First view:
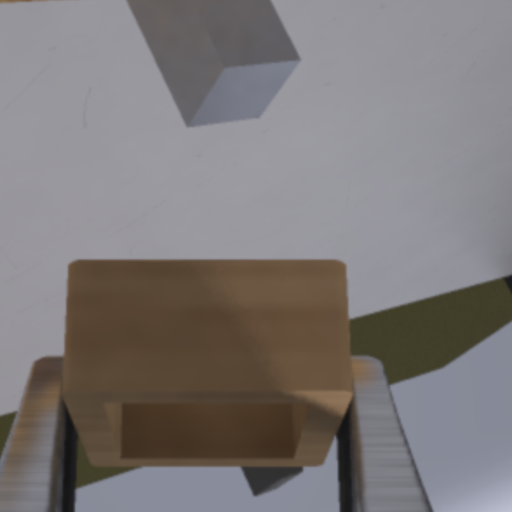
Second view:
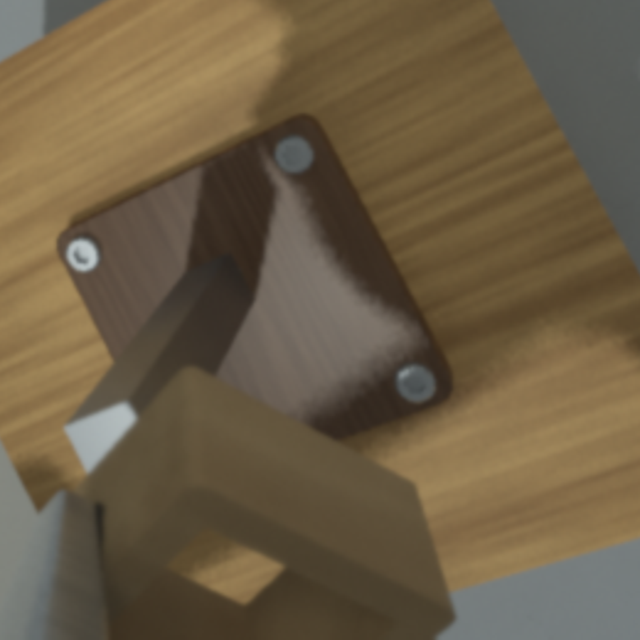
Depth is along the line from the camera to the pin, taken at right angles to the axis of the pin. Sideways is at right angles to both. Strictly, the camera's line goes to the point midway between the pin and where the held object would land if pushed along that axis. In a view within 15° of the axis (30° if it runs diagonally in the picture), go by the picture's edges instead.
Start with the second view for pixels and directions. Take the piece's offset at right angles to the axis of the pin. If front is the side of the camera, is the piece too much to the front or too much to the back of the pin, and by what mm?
Too much to the front, 11.6 mm.
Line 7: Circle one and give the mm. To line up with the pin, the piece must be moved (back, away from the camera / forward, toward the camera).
Back, away from the camera, 11.6 mm
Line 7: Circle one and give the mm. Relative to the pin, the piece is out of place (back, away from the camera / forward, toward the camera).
Forward, toward the camera, 11.6 mm
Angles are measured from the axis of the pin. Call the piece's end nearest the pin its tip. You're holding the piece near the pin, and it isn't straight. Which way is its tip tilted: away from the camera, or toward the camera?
toward
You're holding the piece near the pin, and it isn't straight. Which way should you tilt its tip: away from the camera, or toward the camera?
away
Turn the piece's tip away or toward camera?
away
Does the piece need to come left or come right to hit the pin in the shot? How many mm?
Left, 13.5 mm
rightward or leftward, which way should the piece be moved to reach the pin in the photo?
leftward
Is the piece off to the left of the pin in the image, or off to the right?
It's off to the right.
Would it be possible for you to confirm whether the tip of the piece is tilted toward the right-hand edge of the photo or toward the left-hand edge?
It is tilted toward the left-hand edge.
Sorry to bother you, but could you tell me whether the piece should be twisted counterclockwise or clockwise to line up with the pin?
Clockwise
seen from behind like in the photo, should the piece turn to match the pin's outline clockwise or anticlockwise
clockwise
